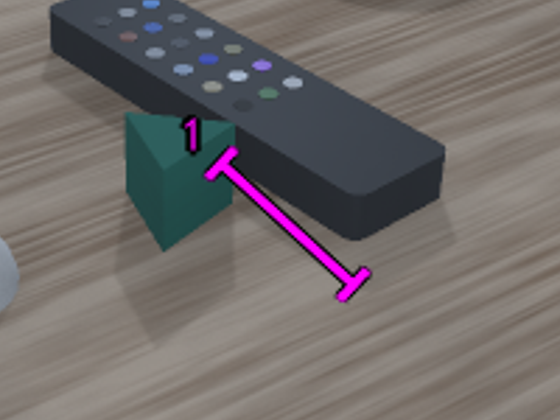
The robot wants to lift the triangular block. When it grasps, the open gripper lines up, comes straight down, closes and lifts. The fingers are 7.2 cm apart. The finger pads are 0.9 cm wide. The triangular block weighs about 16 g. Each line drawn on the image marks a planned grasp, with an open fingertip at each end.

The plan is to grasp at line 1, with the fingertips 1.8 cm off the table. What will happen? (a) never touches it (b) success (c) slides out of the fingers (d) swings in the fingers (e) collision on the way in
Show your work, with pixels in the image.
Open fingertips: [221, 163] and [353, 284]
Way in: a finger hits the triangular block at [210, 132].
Answer: e
